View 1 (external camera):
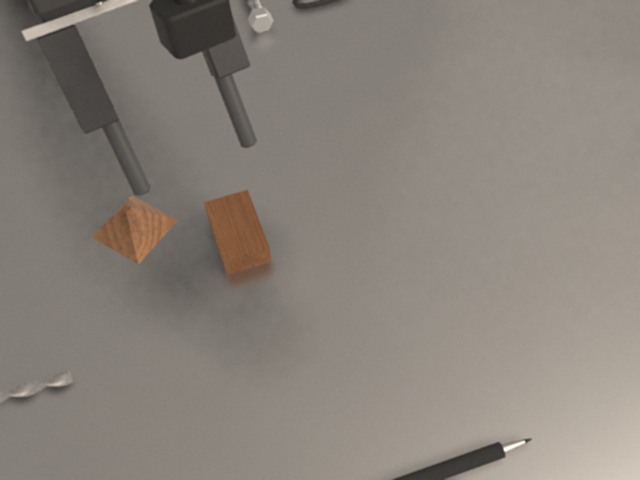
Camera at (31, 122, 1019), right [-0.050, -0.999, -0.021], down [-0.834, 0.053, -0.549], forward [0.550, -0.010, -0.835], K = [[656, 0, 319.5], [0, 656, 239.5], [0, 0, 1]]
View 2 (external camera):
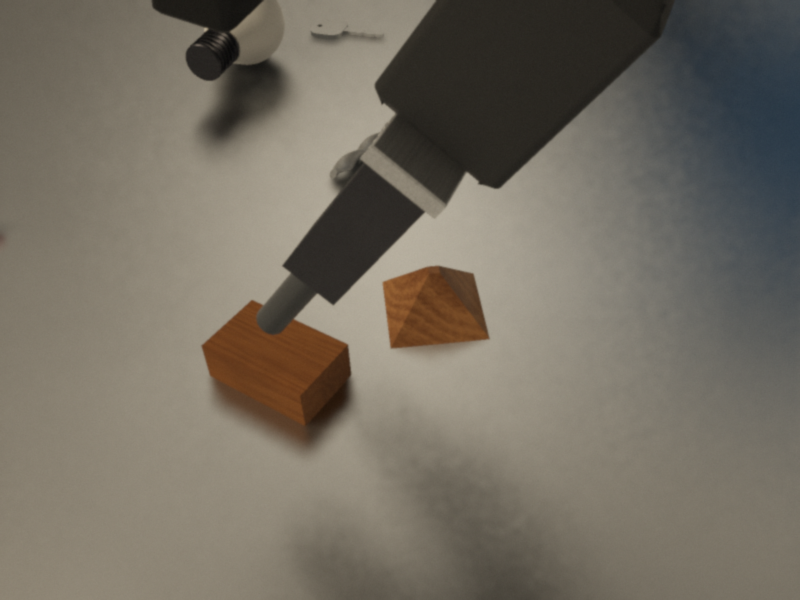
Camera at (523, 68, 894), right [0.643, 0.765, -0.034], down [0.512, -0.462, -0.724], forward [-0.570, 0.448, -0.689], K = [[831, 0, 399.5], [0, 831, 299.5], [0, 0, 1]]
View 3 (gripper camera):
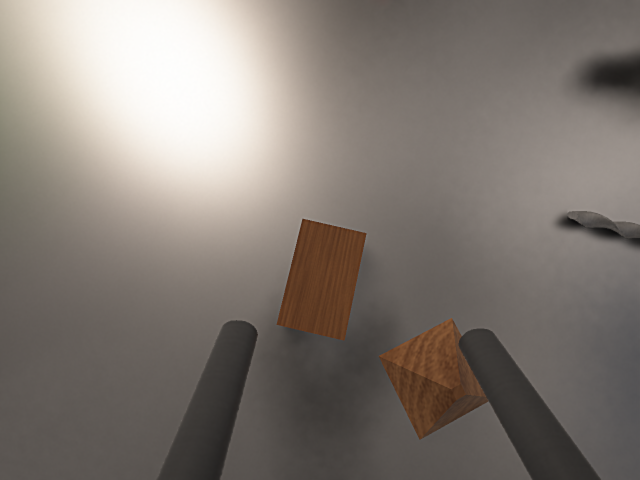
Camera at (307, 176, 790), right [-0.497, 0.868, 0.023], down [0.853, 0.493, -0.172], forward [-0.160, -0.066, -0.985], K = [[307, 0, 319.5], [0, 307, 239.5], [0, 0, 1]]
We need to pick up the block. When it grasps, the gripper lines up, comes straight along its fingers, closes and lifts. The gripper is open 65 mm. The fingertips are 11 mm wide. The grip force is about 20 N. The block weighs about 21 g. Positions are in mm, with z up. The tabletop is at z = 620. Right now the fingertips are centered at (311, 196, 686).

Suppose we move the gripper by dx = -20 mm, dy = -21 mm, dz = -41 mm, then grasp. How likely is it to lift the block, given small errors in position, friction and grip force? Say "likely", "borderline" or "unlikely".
unlikely

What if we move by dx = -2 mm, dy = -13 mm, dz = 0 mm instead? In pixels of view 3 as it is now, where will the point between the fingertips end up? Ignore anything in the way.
(325, 308)

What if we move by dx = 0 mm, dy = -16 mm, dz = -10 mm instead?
(315, 307)

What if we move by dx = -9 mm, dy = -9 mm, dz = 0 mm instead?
(348, 295)

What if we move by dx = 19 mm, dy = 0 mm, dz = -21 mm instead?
(326, 371)

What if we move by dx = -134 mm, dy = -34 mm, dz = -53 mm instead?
(405, 80)

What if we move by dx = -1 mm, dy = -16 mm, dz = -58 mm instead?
(315, 302)

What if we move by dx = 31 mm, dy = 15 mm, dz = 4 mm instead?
(354, 456)

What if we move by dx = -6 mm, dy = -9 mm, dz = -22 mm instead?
(336, 302)
